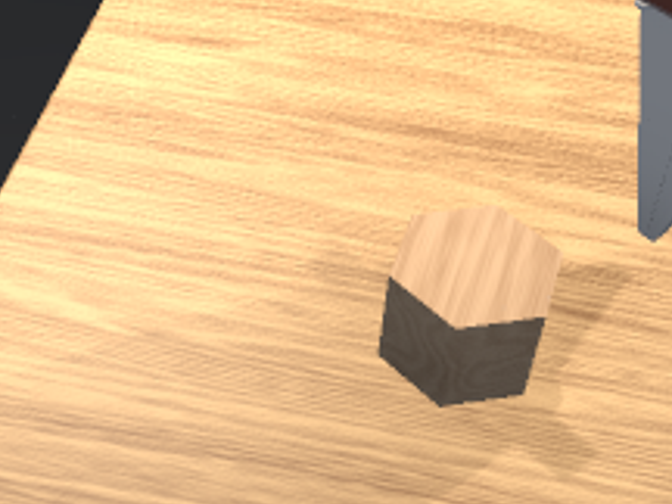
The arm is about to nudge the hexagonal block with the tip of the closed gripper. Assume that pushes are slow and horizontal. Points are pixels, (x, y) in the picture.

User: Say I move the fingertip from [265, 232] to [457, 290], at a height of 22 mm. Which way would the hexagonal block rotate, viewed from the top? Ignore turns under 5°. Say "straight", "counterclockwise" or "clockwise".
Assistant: straight
